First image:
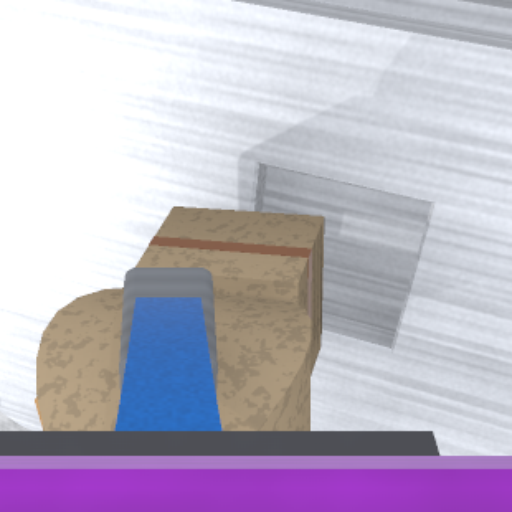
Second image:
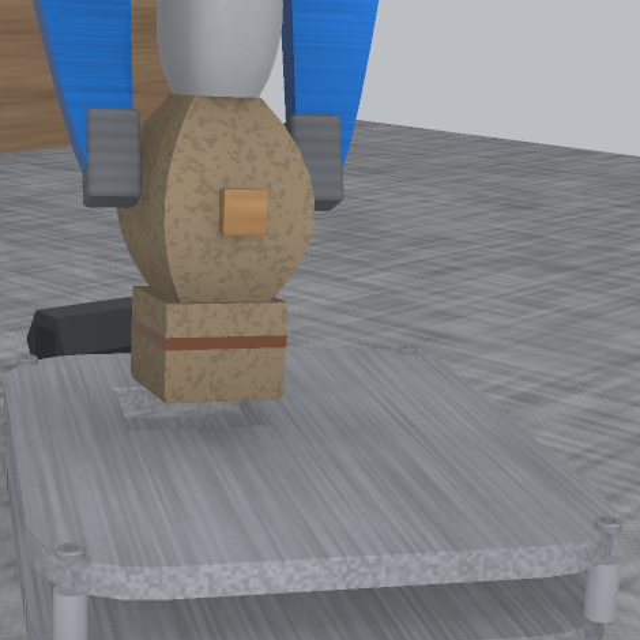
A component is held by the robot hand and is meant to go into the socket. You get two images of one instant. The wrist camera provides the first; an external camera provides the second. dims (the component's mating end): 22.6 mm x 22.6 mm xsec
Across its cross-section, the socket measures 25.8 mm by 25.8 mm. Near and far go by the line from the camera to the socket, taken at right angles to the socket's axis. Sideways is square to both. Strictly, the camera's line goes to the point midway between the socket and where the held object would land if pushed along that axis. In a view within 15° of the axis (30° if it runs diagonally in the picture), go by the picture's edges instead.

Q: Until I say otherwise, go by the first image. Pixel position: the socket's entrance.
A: (327, 262)
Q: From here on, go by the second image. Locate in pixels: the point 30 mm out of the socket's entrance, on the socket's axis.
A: (191, 254)
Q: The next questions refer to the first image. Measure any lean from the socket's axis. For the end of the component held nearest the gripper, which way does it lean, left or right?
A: right
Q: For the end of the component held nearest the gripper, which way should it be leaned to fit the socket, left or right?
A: left
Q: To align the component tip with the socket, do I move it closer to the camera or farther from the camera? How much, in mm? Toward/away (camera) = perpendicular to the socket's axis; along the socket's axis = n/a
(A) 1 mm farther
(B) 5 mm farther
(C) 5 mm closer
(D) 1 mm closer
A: C
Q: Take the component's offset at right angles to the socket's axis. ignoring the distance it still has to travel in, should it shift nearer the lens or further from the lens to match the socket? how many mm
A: nearer the lens, 5 mm
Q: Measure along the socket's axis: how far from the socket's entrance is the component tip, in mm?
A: 6 mm
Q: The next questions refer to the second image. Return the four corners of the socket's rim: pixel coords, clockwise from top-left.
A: (114, 388), (240, 384), (267, 424), (130, 429)
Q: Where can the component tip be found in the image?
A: (205, 389)
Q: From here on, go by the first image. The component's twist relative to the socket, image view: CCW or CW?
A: CCW
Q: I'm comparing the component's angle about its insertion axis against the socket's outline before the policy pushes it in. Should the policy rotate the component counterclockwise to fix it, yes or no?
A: No.
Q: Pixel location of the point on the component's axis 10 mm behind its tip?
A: (234, 311)
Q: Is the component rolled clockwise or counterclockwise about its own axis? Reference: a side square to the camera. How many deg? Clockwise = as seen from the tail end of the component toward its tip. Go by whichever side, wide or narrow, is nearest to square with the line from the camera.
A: 24° counterclockwise
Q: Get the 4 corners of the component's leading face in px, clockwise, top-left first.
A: (179, 206), (322, 215), (319, 338), (192, 324)
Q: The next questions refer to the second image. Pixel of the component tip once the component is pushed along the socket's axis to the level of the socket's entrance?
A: (204, 421)
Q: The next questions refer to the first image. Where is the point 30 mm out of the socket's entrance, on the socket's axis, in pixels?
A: (265, 374)
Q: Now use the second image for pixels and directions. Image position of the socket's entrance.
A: (188, 405)
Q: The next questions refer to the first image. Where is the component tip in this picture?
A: (251, 274)
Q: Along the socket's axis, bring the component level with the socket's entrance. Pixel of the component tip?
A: (265, 254)
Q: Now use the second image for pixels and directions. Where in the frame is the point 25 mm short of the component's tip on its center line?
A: (209, 255)
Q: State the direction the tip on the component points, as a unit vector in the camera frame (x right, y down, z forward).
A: [-0.04, 0.99, 0.17]
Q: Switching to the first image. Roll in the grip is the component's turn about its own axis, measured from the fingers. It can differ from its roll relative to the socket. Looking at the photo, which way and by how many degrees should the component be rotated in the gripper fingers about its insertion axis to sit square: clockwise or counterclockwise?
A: clockwise, 7°
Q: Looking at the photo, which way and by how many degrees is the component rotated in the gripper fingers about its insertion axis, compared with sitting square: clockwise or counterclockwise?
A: counterclockwise, 7°
